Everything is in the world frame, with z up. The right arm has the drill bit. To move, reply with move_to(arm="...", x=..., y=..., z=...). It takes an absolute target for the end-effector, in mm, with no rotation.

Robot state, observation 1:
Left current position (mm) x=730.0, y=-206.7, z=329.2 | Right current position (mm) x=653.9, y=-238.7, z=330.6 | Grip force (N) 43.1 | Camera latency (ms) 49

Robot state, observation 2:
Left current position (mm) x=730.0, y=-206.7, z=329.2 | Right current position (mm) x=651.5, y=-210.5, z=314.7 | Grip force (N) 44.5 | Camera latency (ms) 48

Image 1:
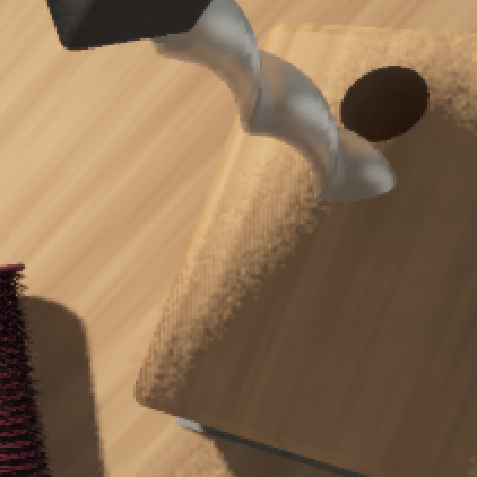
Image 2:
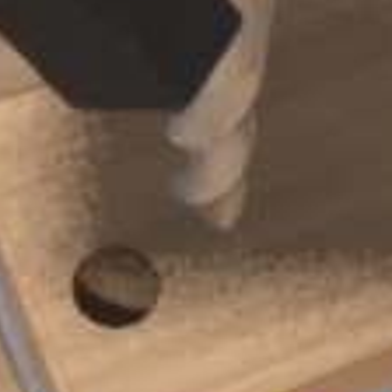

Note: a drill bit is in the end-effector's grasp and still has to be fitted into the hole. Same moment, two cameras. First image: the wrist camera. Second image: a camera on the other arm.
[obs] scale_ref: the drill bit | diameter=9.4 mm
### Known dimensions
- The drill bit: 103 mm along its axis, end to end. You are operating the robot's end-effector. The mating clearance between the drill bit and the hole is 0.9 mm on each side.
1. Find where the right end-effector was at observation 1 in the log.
x=653.9, y=-238.7, z=330.6

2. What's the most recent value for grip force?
44.5 N
